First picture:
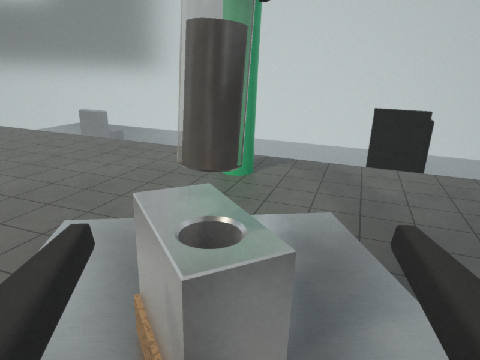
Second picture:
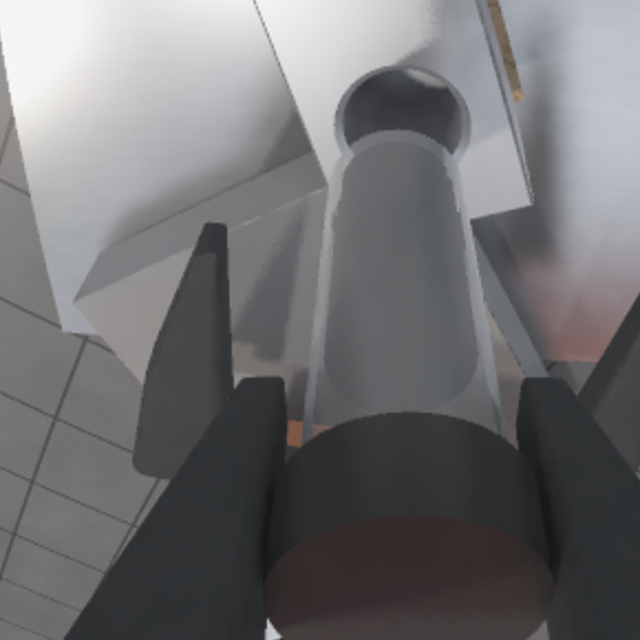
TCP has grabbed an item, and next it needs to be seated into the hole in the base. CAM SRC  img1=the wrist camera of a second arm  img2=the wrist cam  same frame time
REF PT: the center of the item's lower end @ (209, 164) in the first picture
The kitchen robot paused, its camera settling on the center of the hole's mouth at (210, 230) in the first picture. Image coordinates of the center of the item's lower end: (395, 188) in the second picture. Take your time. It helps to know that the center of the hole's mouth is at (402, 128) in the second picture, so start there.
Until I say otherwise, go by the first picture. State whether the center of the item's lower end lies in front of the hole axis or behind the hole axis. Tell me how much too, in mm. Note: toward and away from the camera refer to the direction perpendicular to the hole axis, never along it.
0.8 mm behind
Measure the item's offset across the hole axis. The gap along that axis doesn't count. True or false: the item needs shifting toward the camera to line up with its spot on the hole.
True
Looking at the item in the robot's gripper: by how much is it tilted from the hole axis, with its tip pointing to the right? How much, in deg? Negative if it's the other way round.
-3
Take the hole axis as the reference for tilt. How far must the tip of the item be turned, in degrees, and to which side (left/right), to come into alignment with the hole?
3 degrees, right
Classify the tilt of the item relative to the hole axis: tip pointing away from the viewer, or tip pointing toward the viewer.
toward
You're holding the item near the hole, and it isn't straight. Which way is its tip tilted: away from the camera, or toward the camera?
toward
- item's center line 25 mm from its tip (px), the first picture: (213, 94)
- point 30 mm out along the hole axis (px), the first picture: (211, 155)
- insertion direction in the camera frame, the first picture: [-0.03, 0.95, 0.31]
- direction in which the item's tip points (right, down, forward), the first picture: [-0.08, 0.96, 0.26]
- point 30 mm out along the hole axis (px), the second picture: (397, 203)
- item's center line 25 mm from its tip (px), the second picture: (398, 265)
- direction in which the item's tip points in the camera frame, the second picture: [-0.02, -0.54, 0.84]
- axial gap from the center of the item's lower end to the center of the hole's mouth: 26.4 mm
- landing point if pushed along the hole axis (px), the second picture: (400, 124)
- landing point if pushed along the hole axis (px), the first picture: (209, 229)
